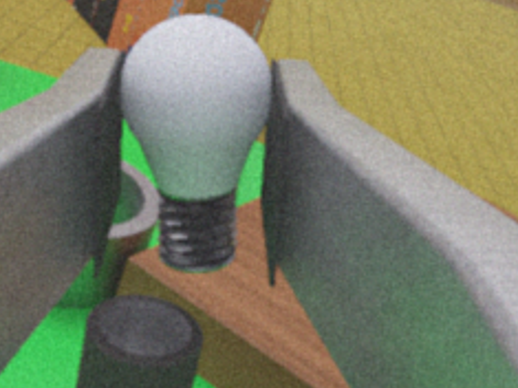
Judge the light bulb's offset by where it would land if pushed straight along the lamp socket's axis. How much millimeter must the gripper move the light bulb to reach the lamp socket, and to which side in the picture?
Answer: 5.4 mm to the left

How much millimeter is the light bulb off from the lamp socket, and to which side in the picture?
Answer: 5.4 mm to the right

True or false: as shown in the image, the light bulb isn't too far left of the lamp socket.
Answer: True

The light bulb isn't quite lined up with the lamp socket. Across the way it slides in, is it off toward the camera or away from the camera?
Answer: away

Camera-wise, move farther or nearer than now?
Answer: Nearer

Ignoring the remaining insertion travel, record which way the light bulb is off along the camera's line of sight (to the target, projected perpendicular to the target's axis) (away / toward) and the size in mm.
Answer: Away, 6.9 mm

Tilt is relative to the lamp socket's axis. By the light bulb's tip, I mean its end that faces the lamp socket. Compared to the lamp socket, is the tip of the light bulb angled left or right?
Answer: Right.

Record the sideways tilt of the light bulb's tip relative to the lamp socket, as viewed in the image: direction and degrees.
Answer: Right, 11°
